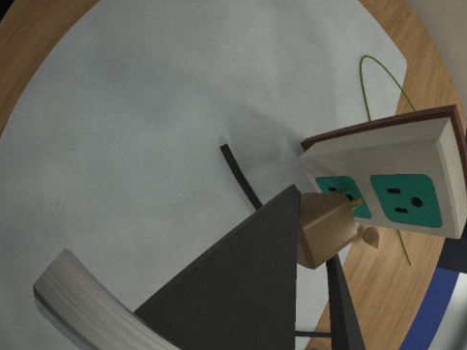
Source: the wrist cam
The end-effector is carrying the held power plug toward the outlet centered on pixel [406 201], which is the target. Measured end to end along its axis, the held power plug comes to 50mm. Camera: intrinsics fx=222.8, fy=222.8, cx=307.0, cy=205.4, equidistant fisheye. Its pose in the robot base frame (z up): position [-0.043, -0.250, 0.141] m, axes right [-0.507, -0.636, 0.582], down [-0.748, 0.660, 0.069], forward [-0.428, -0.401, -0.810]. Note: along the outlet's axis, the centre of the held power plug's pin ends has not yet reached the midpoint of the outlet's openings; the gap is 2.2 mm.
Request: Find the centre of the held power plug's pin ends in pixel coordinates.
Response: (352, 199)
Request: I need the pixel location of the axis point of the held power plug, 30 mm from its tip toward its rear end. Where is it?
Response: (314, 222)
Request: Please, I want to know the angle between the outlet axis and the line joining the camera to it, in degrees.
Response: 49.7°
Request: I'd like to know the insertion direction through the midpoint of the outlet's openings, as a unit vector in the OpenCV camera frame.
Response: [0.64, -0.66, 0.40]
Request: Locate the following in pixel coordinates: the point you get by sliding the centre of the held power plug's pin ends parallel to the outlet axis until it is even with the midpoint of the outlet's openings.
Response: (354, 197)
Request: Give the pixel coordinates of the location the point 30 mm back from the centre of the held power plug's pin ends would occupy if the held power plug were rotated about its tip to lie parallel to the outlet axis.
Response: (321, 236)
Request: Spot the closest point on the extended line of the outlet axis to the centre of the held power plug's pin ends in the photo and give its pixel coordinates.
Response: (404, 204)
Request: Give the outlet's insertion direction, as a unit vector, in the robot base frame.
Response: [0.00, -1.00, 0.00]
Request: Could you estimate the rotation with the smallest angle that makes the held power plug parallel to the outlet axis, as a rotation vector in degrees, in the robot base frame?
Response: [0, 0, 18]
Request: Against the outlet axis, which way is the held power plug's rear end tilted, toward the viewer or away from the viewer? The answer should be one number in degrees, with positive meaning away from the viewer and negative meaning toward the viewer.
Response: -12.3
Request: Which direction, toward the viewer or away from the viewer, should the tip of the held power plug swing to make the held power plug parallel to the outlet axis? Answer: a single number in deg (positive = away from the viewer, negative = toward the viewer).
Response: -12.3
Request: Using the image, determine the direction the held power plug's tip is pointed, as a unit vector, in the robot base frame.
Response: [-0.30, -0.95, 0.00]
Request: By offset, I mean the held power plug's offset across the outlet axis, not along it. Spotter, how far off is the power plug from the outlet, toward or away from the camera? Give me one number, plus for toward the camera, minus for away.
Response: -25 mm
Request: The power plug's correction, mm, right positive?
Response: 24 mm
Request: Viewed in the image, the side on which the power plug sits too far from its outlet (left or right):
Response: Left
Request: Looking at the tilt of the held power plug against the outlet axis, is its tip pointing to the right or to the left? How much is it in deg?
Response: Right, 12.6°
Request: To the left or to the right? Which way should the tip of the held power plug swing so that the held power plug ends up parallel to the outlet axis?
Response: Left
